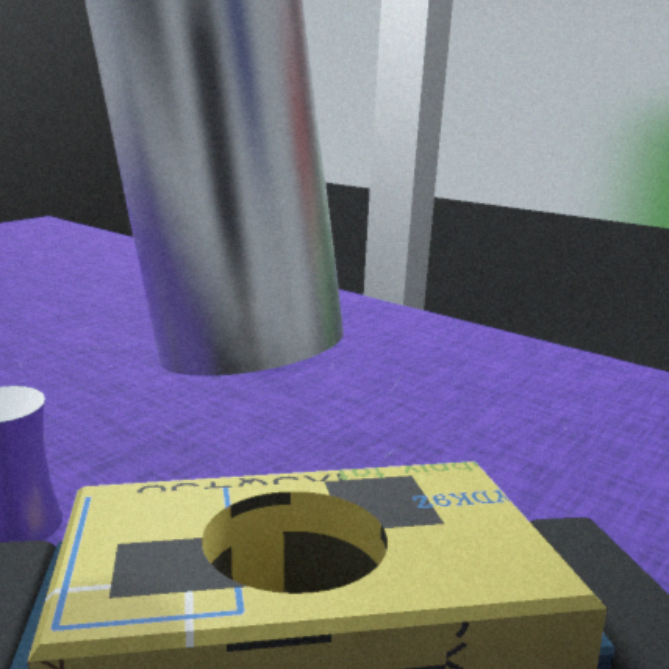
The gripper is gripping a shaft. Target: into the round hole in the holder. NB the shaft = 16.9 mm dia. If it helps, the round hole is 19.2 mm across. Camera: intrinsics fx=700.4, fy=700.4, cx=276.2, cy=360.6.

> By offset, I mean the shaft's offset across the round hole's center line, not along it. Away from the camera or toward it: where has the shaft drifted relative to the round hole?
Toward it
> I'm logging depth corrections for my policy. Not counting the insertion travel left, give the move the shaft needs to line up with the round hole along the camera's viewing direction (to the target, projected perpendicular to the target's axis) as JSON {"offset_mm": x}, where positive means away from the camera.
{"offset_mm": 3}
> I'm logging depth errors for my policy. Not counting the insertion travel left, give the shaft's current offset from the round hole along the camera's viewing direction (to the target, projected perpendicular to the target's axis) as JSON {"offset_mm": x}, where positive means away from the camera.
{"offset_mm": -3}
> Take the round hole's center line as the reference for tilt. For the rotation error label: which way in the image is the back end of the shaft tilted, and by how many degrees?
Left, 8°
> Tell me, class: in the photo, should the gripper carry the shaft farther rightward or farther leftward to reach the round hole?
It should carry it farther rightward.
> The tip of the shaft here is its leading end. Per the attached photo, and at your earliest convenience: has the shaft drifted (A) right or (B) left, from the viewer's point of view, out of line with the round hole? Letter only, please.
B
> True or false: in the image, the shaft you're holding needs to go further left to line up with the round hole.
False
